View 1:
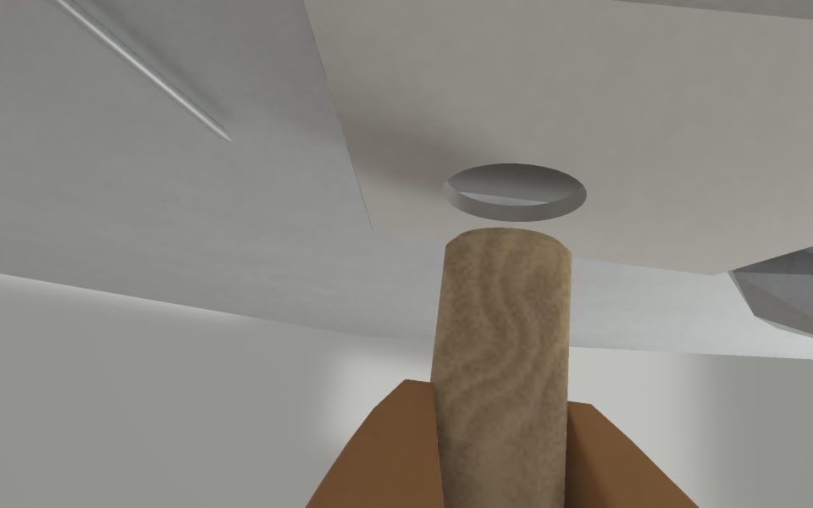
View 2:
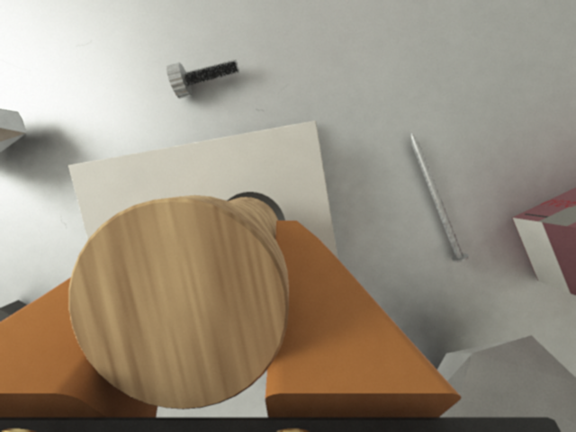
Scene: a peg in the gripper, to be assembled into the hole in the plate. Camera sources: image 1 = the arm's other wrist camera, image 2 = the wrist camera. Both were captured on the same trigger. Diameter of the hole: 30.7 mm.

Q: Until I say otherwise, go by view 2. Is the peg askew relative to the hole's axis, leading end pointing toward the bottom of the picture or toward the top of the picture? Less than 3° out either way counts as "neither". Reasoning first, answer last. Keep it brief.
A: Leading end at [247, 230]
50 mm back along its center line: [219, 262]
If it were straight, that would be at [220, 262]
The difference has a component of 0.1 px toward the bottom of the picture
At about 4.14 px/mm, that's 0.1 / 4.14 = 0.0 mm
Its rear end leans asin(0.0 / 50) = 0° that way
=> neither
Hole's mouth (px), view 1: [511, 197]
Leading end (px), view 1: [506, 245]
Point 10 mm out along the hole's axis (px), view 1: [507, 239]
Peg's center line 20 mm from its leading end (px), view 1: [499, 338]
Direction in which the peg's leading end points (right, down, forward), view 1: [0.13, -0.96, 0.25]
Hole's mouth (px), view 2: [250, 227]
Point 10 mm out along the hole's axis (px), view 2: [247, 230]
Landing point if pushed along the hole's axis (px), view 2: [250, 226]
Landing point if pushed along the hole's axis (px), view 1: [510, 197]
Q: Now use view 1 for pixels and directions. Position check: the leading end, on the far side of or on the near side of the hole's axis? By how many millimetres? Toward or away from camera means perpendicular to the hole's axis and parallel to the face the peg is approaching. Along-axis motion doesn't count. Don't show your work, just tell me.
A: 0.4 mm to the far side
